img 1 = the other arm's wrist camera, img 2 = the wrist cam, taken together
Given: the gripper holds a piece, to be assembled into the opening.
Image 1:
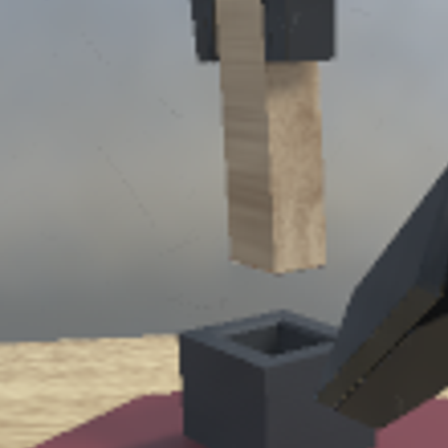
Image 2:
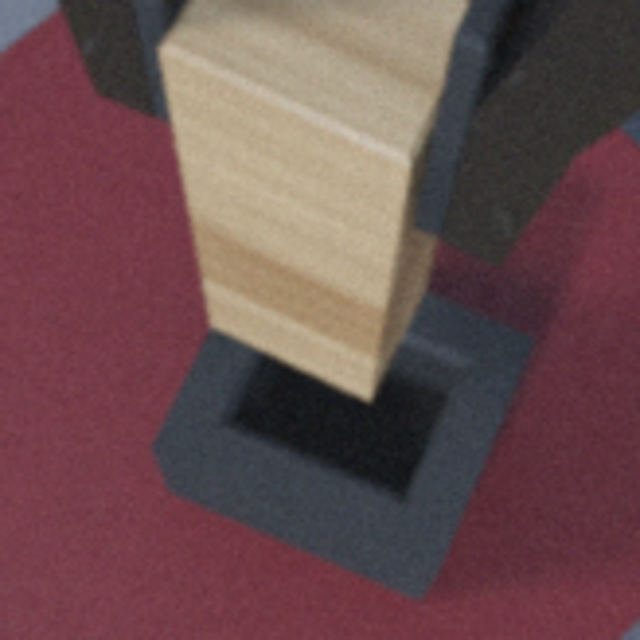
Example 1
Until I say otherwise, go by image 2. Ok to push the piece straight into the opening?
No. Turn the piece 2.3 deg counterclockwise, as seen from its top. Shift the piece 4.4 mm right and 3.8 mm towards the camera. Then slide it straight in.
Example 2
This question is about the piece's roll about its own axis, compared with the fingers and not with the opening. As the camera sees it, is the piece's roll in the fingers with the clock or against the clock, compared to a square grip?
with the clock
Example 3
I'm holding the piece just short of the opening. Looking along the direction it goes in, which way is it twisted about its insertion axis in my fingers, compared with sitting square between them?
Clockwise
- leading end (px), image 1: (277, 263)
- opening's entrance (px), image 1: (275, 336)
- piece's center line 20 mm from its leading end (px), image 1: (273, 179)
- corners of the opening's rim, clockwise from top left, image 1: (217, 333), (277, 319), (334, 339), (272, 354)
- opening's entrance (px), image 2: (348, 391)
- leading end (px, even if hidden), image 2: (318, 310)
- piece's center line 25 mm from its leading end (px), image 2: (321, 227)
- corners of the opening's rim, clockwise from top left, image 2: (291, 291), (462, 365), (406, 494), (230, 418)
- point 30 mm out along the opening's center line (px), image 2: (358, 315)
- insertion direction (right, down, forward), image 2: [-0.11, 0.29, 0.95]
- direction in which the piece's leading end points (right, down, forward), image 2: [-0.10, 0.29, 0.95]
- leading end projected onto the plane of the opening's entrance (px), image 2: (315, 359)
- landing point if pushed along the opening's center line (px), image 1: (280, 342)
